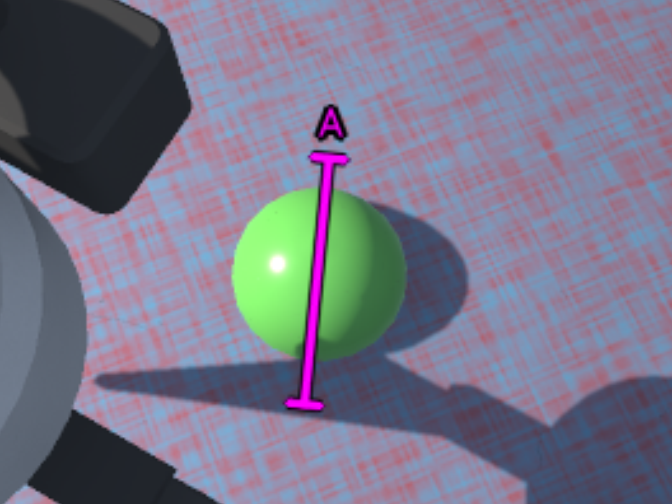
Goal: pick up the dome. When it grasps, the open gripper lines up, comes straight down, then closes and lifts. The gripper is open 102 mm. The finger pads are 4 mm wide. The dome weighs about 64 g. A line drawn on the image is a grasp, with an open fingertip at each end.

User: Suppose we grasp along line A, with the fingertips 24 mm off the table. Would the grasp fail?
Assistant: Yes
